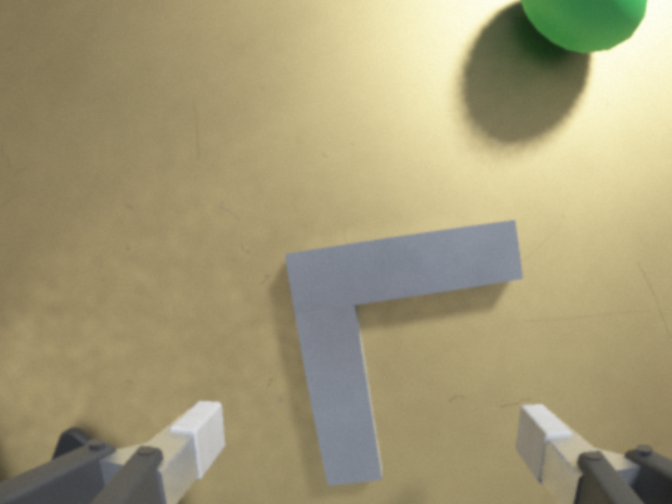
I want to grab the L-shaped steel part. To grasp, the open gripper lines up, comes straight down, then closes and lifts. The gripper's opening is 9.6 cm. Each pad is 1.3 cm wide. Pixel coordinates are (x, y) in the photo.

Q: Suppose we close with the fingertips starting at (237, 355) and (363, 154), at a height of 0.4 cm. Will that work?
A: No.
